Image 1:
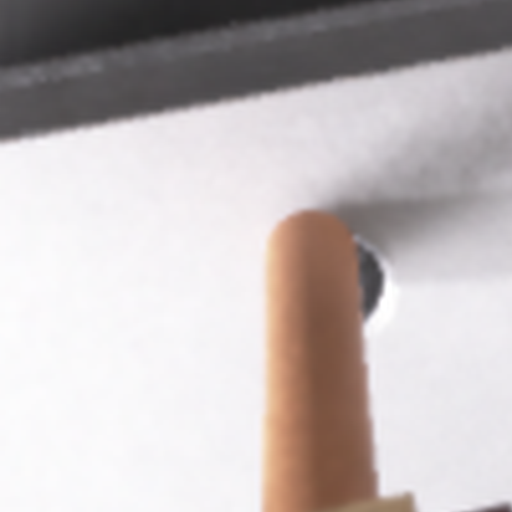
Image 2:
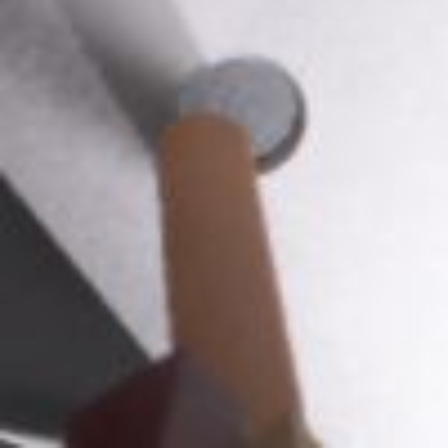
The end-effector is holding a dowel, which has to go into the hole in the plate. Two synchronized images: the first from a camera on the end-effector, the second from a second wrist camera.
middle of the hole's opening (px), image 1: [331, 292]
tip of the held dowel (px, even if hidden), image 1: [310, 250]
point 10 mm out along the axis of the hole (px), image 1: [333, 328]
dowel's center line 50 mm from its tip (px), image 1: [319, 478]
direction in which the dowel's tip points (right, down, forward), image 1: [-0.04, -0.30, 0.95]
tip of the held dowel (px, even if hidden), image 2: [203, 154]
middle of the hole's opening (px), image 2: [238, 117]
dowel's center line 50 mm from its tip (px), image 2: [238, 405]
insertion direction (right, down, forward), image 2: [-0.19, -0.45, 0.88]
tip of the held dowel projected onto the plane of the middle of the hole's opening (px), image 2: [202, 153]
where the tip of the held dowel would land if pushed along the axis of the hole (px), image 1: [310, 250]
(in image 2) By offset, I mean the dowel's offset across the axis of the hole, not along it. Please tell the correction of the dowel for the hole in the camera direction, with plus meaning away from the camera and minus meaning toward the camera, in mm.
-4 mm
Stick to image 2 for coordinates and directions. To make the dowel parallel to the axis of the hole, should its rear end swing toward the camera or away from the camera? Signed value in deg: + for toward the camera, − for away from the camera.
-1
